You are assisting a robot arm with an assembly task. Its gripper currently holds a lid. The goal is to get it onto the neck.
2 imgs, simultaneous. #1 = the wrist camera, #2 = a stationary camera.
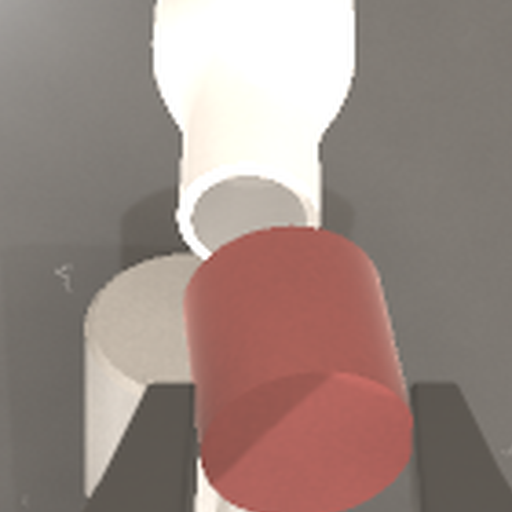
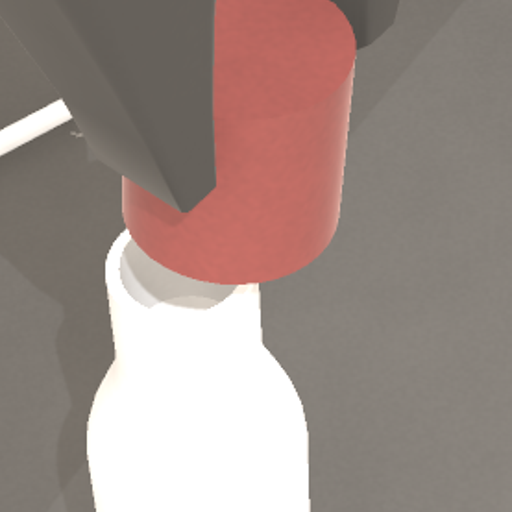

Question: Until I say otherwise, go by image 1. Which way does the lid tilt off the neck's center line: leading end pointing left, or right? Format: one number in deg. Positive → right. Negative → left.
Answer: -7
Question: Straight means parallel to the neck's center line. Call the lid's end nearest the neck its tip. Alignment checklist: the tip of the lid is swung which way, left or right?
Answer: left
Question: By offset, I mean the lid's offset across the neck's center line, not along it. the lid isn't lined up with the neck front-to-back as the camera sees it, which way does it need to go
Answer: forward, toward the camera
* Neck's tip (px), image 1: (248, 221)
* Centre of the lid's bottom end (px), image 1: (282, 300)
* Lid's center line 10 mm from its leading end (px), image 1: (295, 377)
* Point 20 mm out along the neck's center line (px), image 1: (244, 373)
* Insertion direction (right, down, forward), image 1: [-0.01, -0.72, 0.69]
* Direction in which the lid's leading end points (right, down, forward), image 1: [-0.14, -0.72, 0.68]
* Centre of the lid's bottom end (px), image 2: (230, 208)
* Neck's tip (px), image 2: (181, 265)
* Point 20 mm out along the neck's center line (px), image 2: (167, 110)
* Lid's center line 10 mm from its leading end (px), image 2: (235, 121)
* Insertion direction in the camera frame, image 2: [0.01, 0.62, 0.79]
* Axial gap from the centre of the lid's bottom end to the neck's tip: 7.3 mm
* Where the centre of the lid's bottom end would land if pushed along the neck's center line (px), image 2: (234, 262)
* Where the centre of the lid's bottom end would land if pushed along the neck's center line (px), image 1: (282, 248)
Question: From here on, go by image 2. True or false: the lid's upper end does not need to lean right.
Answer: true
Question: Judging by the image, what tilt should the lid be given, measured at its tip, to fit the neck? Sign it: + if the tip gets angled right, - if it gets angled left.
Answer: 5°
